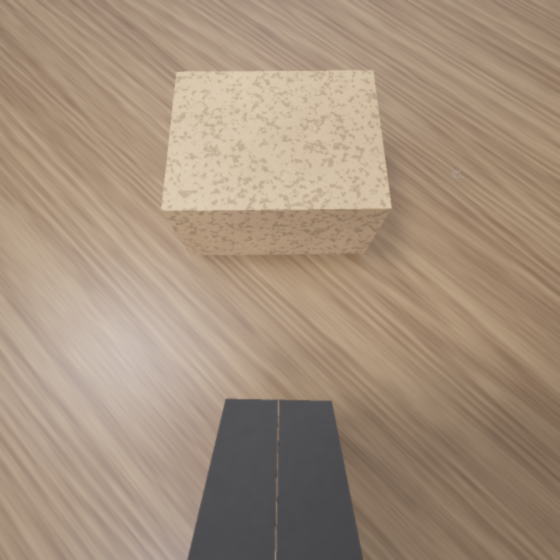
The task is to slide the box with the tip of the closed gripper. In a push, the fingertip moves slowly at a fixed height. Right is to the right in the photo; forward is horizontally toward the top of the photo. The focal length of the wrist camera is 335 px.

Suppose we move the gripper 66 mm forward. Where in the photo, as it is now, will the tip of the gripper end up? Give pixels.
(278, 199)

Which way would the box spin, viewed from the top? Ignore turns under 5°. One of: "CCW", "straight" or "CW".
straight
